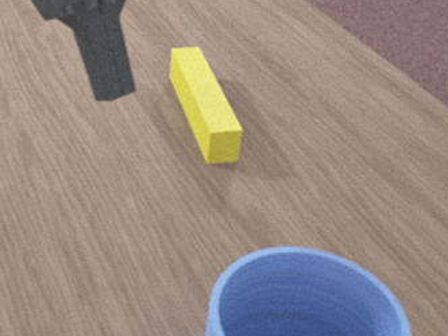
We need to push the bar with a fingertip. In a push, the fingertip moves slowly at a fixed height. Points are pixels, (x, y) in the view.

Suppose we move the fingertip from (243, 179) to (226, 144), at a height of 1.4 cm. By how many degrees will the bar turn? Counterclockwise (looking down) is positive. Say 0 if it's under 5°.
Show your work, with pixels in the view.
In the view, it goes mostly up.
The center of mass is at (202, 101).
The push's line passes through the center of mass.
Pushing up, through the center of mass, slides it with almost no turn.
Answer: 0
